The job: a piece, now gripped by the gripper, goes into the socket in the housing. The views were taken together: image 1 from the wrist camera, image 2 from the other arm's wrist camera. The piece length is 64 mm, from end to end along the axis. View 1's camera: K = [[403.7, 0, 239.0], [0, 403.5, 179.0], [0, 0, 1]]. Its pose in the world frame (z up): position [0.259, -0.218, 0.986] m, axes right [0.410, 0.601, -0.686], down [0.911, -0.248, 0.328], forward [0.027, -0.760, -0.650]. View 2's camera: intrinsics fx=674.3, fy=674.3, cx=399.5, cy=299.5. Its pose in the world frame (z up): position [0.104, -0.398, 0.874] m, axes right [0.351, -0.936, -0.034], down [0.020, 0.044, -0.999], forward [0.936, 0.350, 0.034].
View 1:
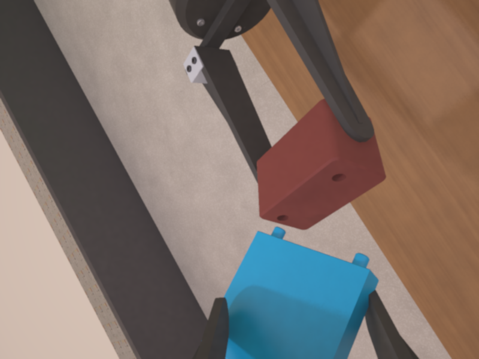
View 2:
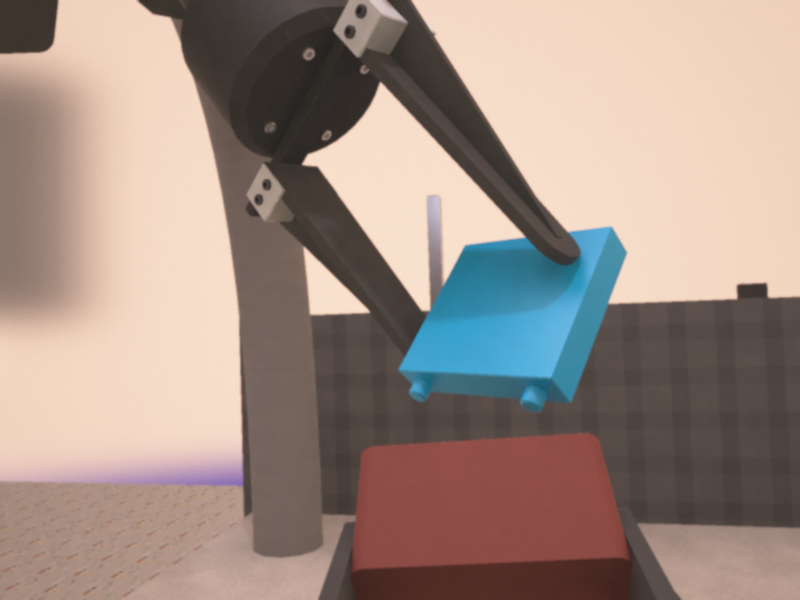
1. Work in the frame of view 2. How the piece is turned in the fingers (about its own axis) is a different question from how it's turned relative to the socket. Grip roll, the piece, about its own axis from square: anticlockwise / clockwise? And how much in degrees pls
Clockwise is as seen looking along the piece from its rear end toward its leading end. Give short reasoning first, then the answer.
Across its leading end, its midline runs from [410, 396] to [538, 408]
Square in the fingers, that would run from [436, 417] to [509, 383]
So it's rolled about 28° anticlockwise
=> Anticlockwise, 28°

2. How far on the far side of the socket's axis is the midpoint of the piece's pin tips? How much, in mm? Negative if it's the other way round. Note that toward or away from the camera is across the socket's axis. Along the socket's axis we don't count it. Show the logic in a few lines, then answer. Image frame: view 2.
View 2: leading end at [469, 402], socket at [487, 466]
View 1: leading end at [318, 241], socket at [308, 199]
Let g be the gap along the axis, d the offset away from view 2's camera, and s the offset to the right in view 2
s ≈ -3.7 mm
In view 2 it looks 19.5 mm out along the axis: 0.78 g - 0.63 d - 0.01 s = 19.5
In view 1 it looks 19.6 mm out along the axis: 0.86 g + 0.34 d + 0.38 s = 19.6
Solving: g = 24.6 mm, d = -0.4 mm
=> -0.4

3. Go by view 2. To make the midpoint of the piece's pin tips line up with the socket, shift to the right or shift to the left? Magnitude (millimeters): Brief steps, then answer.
Leading end at [469, 402], socket at [487, 466]
Gap along the axis ≈ 24.6 mm
Pushed straight in, it lands at [473, 466]
Its miss has a component of 13.4 px to the left
Scale that way ≈ 3.64 px/mm
Offset = 13.4 / 3.64 = 3.7 mm
=> Right, 3.7 mm

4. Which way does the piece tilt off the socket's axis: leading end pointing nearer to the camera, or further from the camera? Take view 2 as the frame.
Further

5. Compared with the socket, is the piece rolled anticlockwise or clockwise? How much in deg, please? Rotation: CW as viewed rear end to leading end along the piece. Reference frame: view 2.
Clockwise, 27°
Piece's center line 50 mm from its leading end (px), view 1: [270, 344]
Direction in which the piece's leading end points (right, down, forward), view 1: [0.46, -0.84, 0.27]
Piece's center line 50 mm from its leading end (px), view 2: [526, 278]
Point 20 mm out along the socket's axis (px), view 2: [482, 413]
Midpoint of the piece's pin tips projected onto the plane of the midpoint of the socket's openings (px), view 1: [312, 195]
